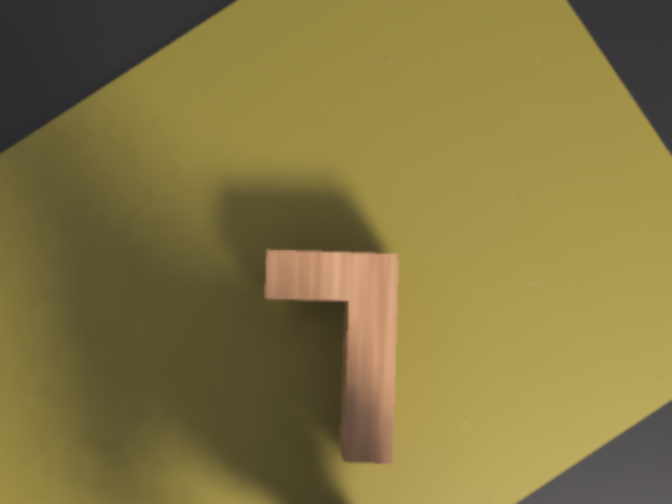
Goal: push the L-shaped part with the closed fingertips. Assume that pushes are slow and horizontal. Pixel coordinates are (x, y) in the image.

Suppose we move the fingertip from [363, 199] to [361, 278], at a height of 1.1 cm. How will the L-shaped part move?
It slides along with almost no turn.
